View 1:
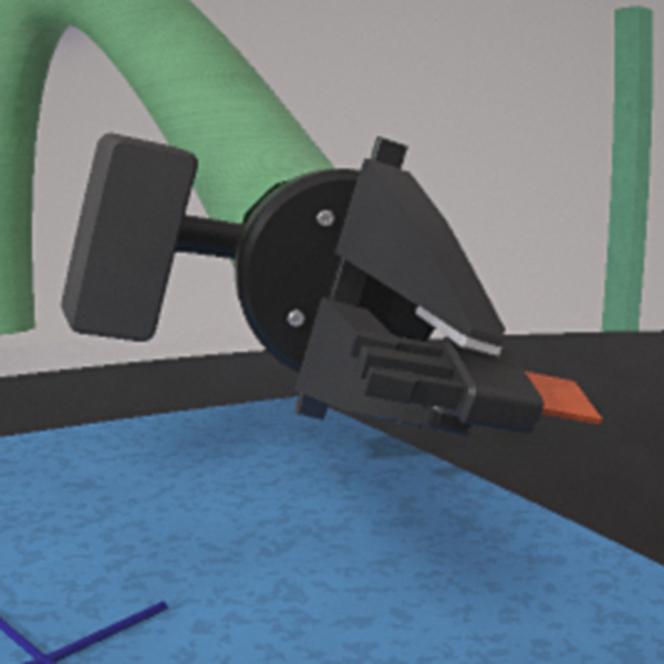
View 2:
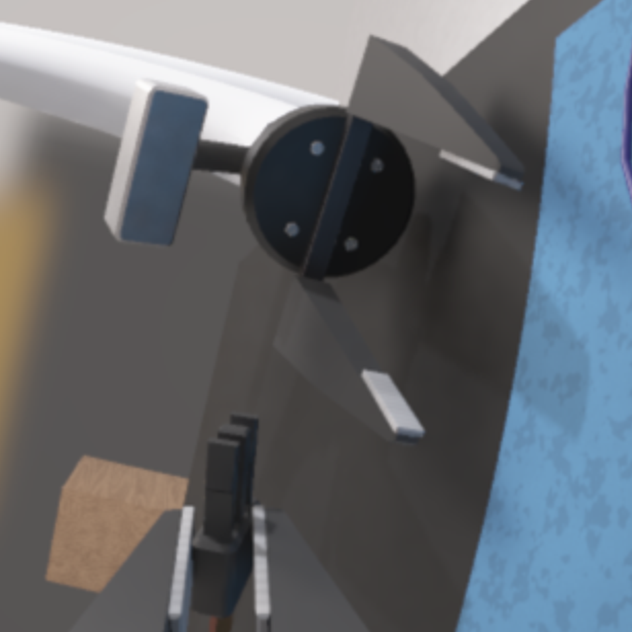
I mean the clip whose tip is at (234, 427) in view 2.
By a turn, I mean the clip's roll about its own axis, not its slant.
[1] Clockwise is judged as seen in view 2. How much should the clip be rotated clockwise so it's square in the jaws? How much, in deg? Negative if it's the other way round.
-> -14

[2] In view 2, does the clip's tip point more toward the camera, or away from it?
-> Toward

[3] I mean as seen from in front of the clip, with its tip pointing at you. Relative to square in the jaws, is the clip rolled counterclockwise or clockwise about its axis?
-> Clockwise
